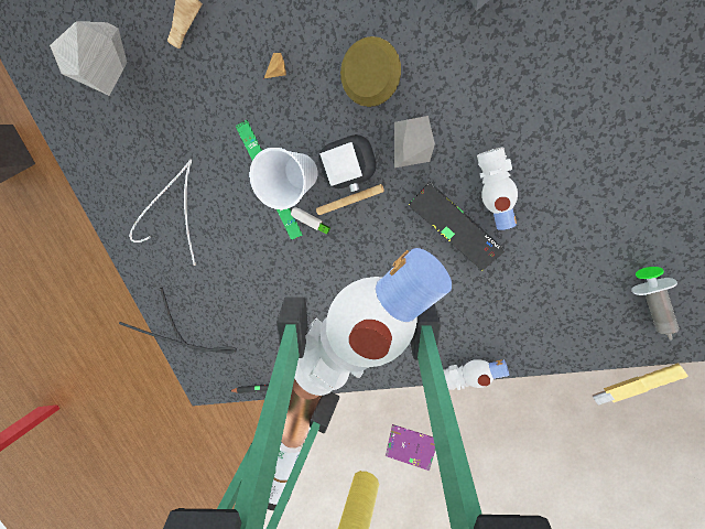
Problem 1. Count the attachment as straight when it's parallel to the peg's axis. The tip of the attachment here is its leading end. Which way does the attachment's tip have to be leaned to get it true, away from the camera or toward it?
Toward
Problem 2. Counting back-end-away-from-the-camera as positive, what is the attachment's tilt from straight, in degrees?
-4.5 degrees
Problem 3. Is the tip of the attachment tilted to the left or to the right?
The tip is tilted to the left.
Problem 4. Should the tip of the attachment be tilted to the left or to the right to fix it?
The tip should be tilted to the right.
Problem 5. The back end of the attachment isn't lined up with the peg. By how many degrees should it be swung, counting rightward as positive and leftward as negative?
-20.0°
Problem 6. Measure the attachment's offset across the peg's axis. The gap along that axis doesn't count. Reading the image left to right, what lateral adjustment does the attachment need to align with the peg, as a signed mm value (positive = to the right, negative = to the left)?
-0.9 mm
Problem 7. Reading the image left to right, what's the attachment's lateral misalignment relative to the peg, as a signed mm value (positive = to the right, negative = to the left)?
+0.9 mm
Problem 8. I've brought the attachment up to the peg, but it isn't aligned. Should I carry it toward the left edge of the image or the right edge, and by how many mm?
The left edge, 0.9 mm
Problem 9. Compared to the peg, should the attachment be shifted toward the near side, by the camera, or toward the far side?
Toward the far side, 1.6 mm.
